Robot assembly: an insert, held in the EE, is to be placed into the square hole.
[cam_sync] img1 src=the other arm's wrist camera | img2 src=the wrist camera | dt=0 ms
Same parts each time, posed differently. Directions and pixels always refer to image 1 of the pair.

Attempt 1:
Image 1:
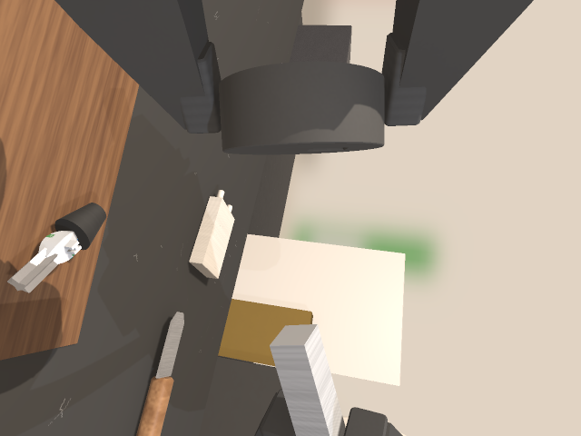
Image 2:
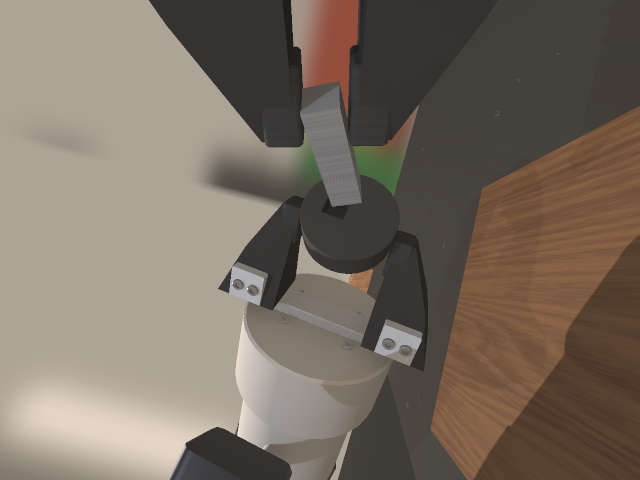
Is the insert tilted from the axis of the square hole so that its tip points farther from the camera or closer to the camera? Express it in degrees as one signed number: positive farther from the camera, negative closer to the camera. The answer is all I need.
-1
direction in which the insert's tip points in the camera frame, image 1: [-0.26, -0.96, -0.13]
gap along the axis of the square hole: 43.4 mm

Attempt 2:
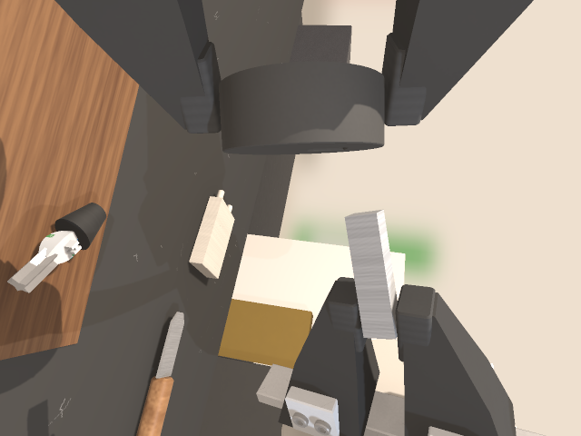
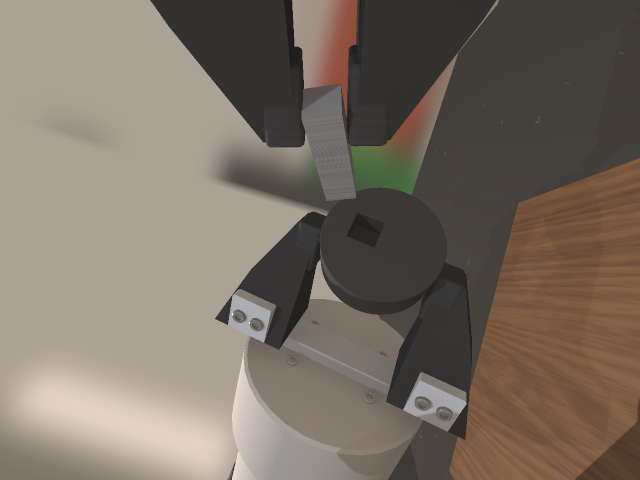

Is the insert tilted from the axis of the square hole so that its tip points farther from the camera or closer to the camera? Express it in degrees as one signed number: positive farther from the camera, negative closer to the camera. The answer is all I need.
3
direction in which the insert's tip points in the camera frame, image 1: [-0.17, -0.98, -0.06]
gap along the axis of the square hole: 17.8 mm

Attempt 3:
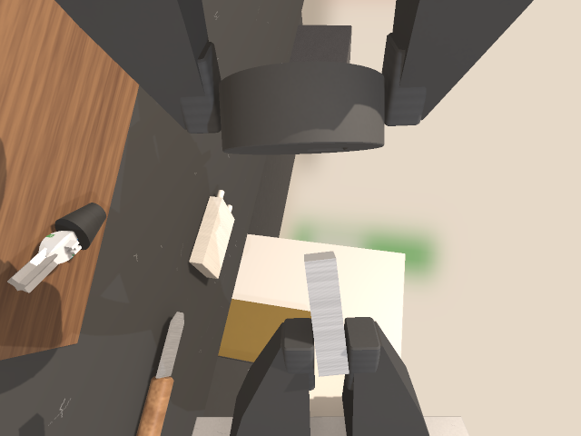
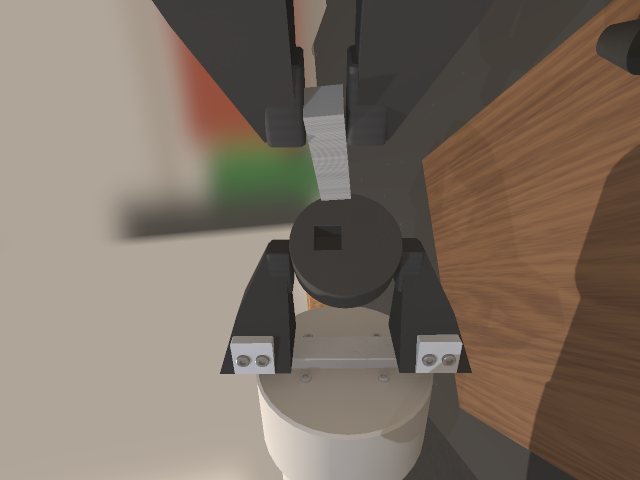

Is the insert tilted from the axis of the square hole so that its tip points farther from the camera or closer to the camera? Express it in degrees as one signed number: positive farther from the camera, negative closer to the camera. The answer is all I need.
0
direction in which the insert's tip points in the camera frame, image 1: [-0.13, -0.98, -0.12]
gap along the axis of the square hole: 30.2 mm

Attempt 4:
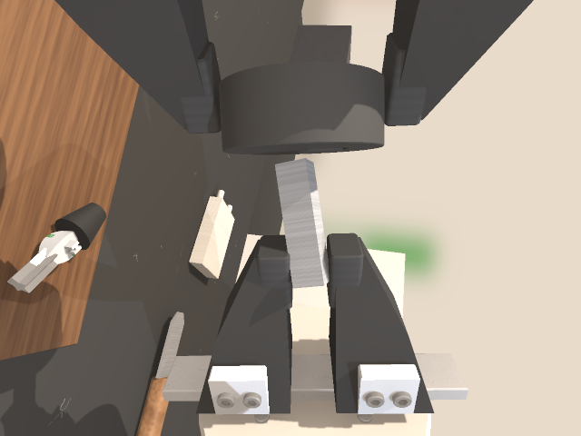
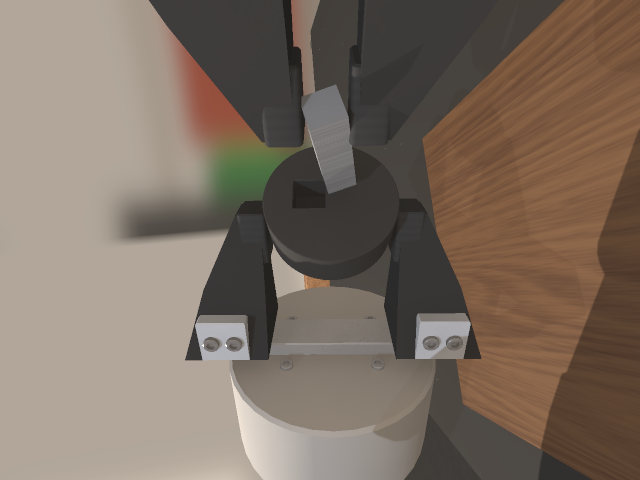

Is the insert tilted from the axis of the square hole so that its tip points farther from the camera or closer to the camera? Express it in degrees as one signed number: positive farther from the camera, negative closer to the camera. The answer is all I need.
9
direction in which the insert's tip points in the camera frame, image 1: [-0.15, -0.99, 0.03]
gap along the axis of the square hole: 3.3 mm

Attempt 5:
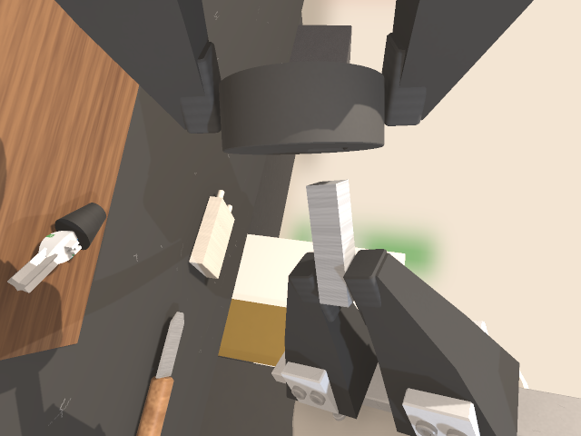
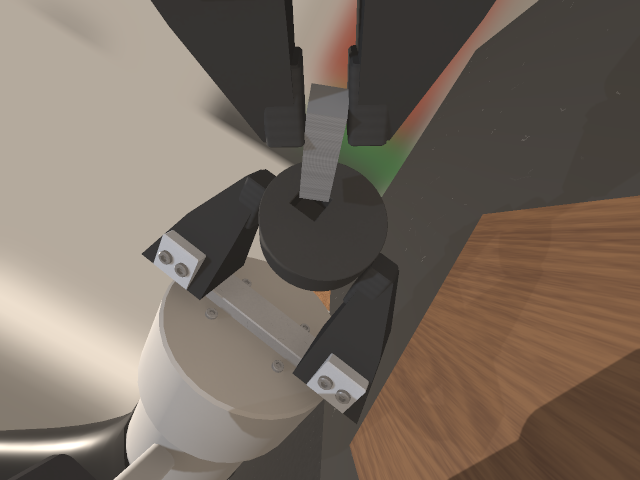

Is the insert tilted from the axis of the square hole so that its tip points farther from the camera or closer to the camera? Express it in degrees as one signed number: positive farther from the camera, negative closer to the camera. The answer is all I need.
-4
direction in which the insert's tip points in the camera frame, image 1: [-0.13, -0.97, -0.18]
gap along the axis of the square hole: 9.0 mm

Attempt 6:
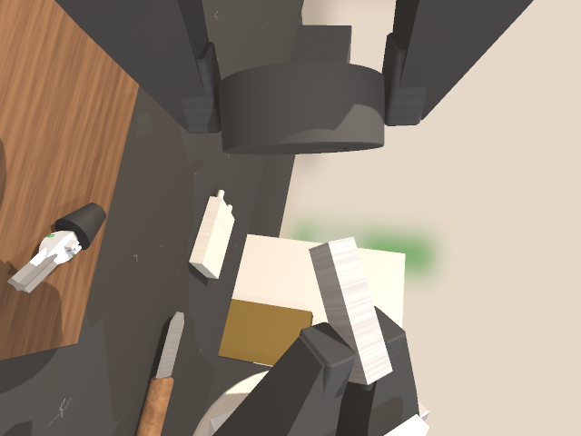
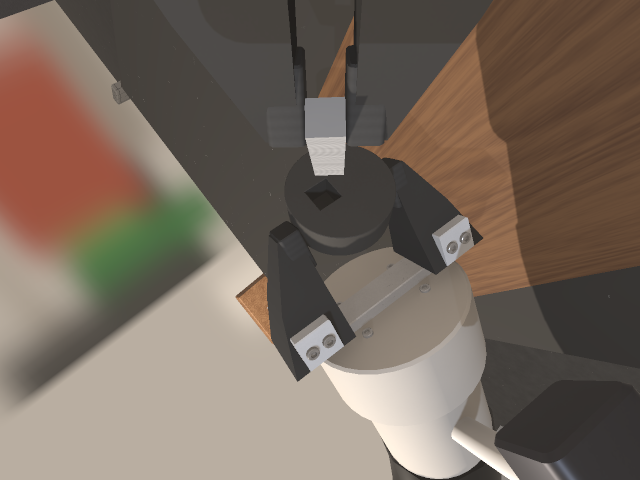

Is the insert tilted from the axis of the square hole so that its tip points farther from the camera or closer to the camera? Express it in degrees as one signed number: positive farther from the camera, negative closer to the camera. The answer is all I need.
16
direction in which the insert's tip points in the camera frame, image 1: [-0.25, -0.95, 0.17]
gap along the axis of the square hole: 24.9 mm
